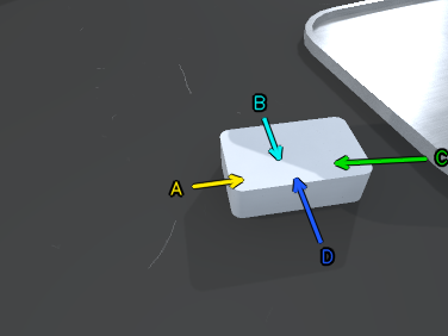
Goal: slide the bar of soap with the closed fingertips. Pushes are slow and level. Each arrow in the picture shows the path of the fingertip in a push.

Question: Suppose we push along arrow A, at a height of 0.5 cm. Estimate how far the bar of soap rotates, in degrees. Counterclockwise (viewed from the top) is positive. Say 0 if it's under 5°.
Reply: 0
